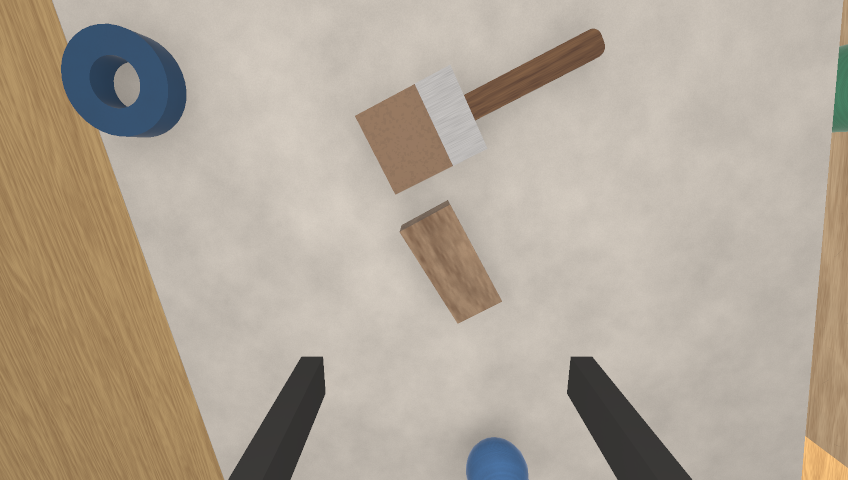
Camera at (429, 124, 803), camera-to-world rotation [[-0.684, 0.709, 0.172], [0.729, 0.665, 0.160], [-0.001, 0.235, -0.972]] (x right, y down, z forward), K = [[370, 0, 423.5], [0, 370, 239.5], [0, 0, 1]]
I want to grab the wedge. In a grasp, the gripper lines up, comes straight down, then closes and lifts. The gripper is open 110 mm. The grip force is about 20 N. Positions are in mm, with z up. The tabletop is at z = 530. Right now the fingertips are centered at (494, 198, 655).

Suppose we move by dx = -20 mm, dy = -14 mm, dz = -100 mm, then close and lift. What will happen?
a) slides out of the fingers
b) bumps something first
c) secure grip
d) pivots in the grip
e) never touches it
e

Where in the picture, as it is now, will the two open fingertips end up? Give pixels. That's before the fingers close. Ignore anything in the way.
(364, 258) and (521, 259)

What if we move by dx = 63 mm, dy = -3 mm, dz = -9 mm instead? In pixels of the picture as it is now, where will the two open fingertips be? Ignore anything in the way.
(246, 440) and (464, 440)

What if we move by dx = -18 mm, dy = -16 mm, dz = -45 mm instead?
(344, 287) and (542, 287)

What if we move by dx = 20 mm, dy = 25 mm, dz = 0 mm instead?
(338, 432) and (571, 432)

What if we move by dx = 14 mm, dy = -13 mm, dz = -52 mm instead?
(314, 324) and (501, 324)

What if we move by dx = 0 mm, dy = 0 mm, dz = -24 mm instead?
(337, 346) and (550, 346)

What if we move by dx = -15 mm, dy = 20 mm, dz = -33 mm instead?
(386, 342) and (590, 342)

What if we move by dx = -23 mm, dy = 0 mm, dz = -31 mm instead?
(369, 309) and (578, 310)

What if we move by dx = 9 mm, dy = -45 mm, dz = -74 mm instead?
(291, 271) and (465, 271)
